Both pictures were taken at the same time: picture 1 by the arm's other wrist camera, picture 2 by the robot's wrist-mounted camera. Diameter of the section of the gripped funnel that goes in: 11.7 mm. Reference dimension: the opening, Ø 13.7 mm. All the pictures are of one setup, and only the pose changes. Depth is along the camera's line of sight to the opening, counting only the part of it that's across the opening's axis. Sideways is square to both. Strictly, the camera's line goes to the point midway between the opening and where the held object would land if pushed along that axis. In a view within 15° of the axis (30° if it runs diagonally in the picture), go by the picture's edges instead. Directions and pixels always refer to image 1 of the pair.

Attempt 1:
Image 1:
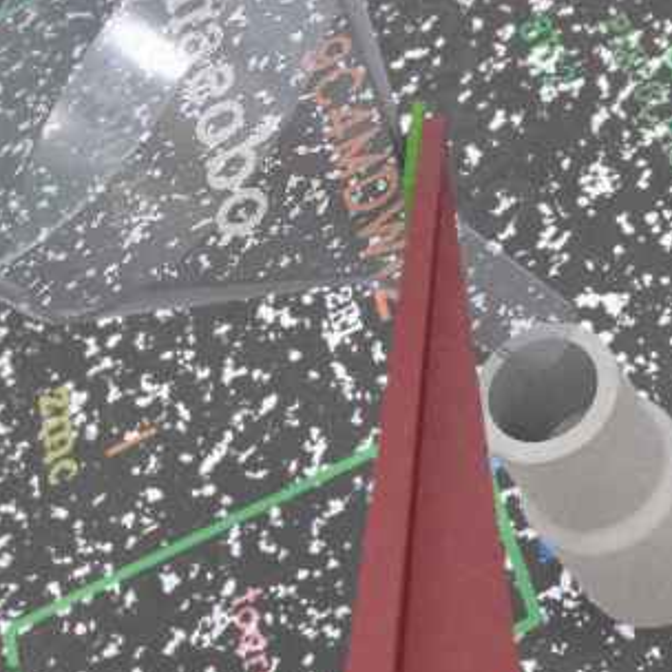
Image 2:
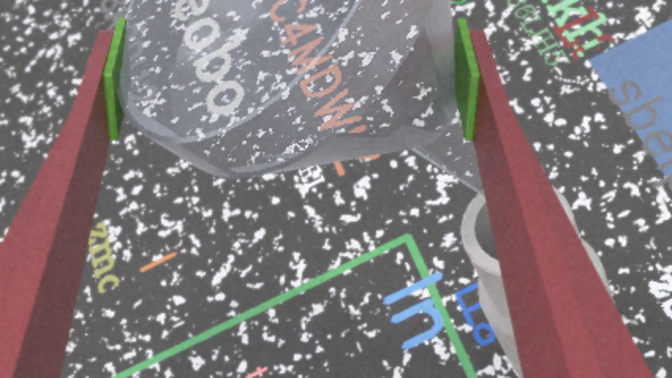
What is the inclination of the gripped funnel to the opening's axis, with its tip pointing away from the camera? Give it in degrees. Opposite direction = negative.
-12
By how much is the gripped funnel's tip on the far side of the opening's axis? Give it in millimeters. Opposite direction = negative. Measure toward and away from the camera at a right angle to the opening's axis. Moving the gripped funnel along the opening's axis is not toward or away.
2.0

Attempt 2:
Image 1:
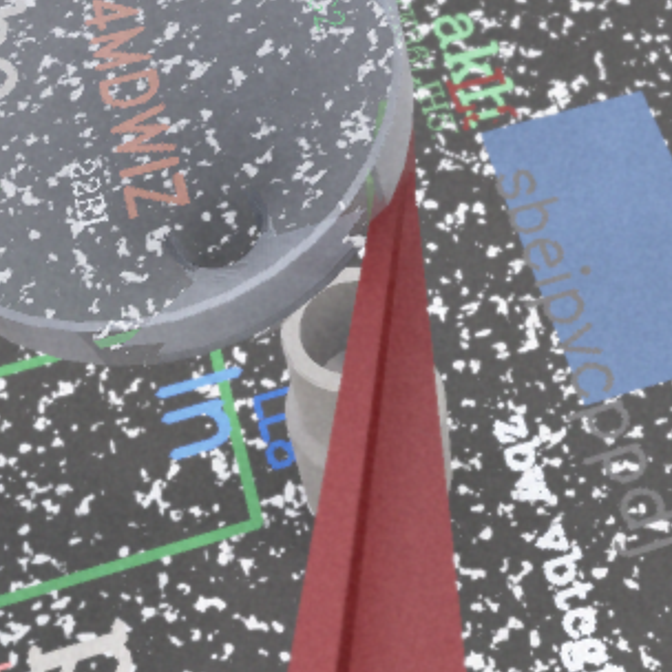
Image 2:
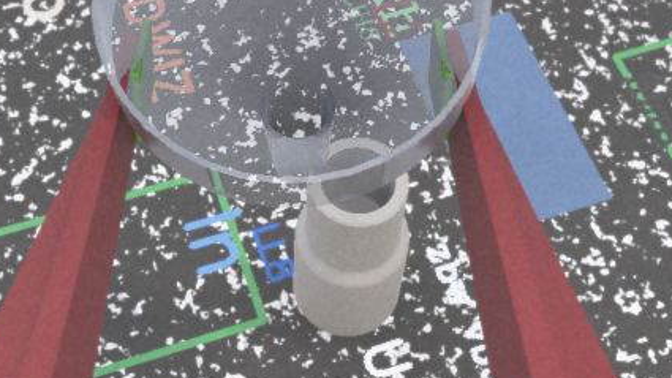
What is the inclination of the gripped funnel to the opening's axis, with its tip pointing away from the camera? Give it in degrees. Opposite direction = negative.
10

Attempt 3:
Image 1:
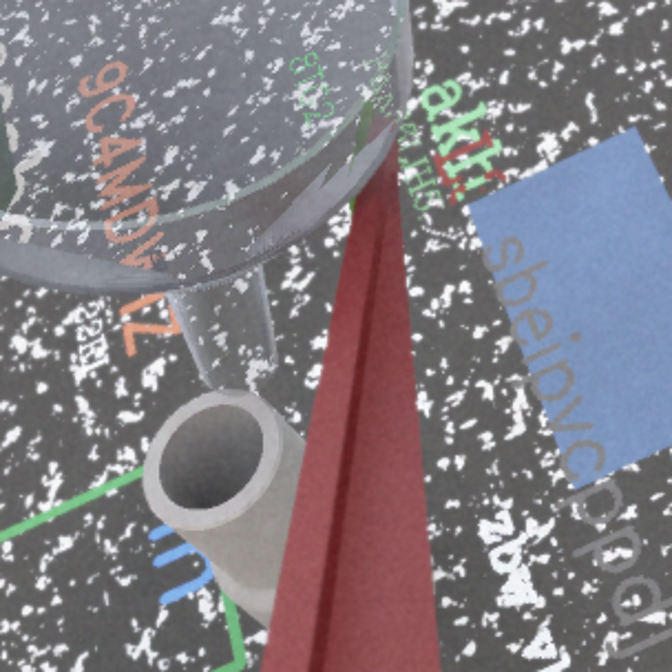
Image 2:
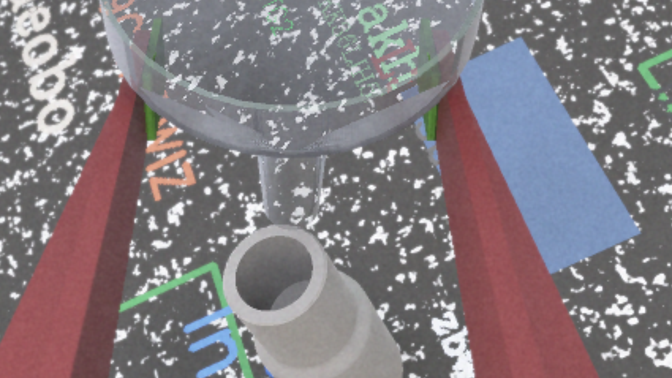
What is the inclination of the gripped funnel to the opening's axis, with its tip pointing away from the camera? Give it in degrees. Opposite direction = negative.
12
